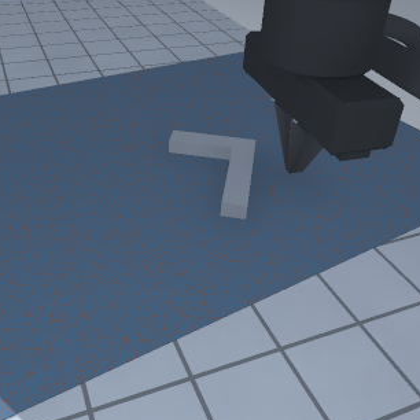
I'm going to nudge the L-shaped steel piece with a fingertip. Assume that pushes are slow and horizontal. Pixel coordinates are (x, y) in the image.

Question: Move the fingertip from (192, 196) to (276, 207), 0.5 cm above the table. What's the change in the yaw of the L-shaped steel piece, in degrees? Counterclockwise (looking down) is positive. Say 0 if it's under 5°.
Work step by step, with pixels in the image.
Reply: In the image, it goes mostly right.
The center of mass is at (225, 163).
The push's line passes below the center of mass.
Pushing right, below the center of mass, turns it counterclockwise.
Answer: 34
